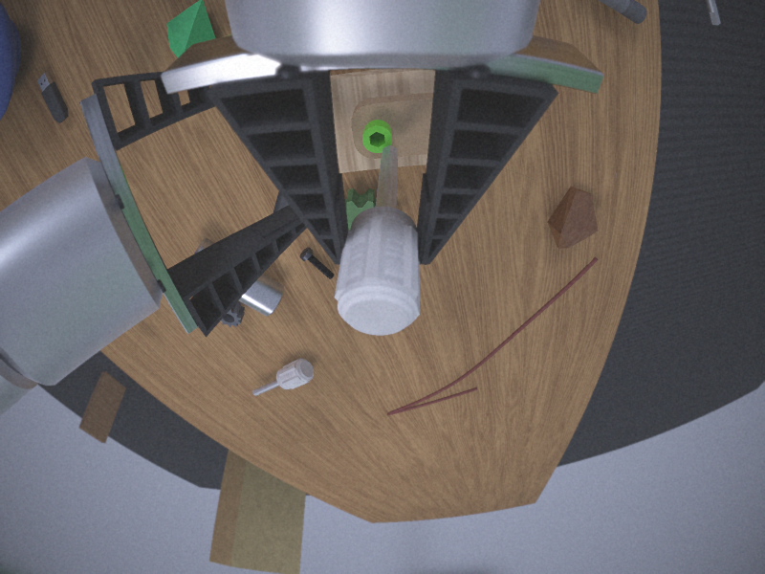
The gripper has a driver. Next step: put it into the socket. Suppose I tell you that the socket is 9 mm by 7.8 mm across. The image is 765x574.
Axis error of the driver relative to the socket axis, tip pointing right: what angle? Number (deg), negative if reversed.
3
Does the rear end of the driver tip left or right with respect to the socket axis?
left
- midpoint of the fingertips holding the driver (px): [382, 249]
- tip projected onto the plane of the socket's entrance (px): [390, 149]
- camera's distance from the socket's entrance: 18.6 cm
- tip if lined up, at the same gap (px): [377, 141]
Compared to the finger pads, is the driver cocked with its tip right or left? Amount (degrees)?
3° right
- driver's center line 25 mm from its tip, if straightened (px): [391, 171]
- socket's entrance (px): [377, 139]
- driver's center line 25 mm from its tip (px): [388, 177]
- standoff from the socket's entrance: 3 mm
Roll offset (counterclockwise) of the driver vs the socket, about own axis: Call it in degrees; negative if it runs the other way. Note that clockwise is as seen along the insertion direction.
-6
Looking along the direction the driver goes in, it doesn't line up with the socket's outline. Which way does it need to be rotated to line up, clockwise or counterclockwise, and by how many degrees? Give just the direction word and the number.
counterclockwise 6
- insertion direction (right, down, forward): [0.00, -0.69, 0.72]
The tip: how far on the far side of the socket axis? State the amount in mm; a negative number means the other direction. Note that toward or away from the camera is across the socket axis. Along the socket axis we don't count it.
6
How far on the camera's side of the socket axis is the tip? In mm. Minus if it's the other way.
-6
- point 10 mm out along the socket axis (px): [377, 146]
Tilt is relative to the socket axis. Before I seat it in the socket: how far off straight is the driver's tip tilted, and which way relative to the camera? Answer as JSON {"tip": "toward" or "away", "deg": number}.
{"tip": "toward", "deg": 8}
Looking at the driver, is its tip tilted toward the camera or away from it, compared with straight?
toward
